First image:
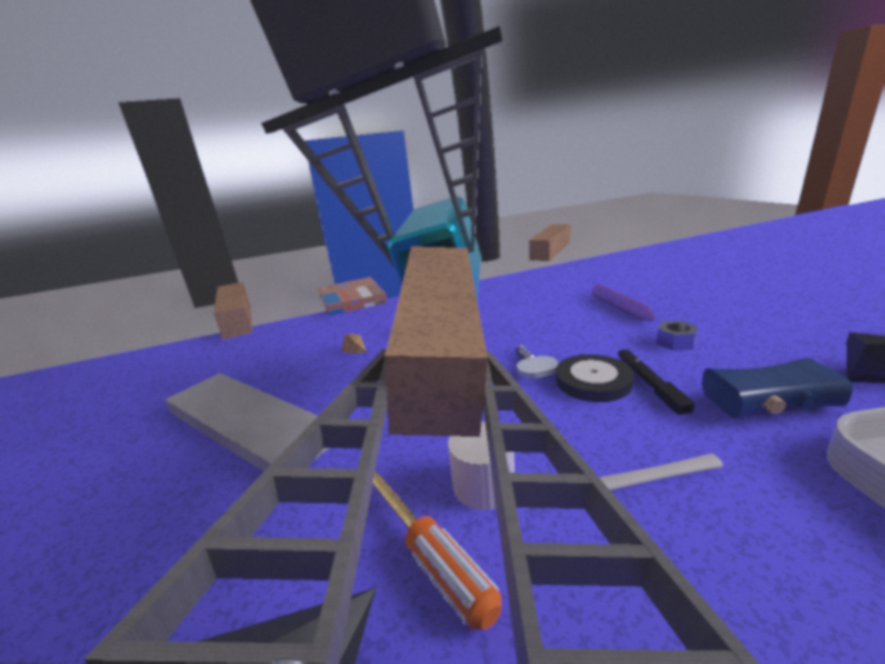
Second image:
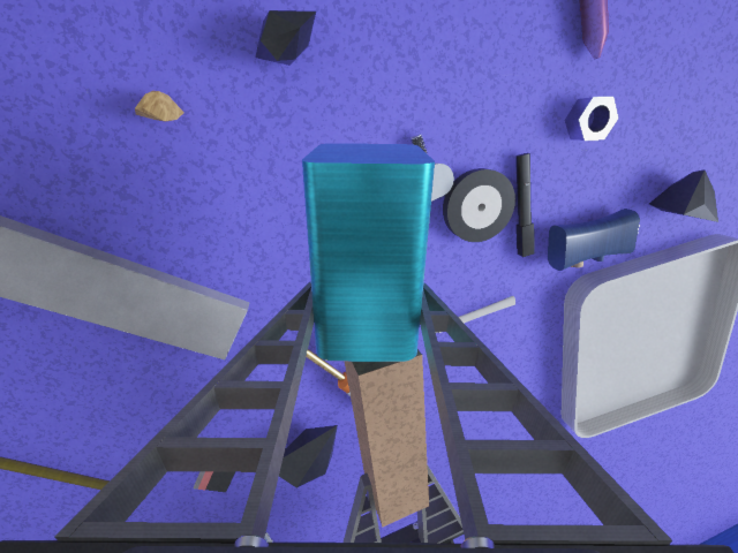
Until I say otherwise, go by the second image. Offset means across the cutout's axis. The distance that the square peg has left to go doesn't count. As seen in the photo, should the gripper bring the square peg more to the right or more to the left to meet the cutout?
It should bring it more to the left.
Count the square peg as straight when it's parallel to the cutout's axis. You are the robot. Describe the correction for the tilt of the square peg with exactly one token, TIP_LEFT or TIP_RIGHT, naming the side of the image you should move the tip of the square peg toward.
TIP_RIGHT
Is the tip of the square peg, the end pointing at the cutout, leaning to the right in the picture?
No
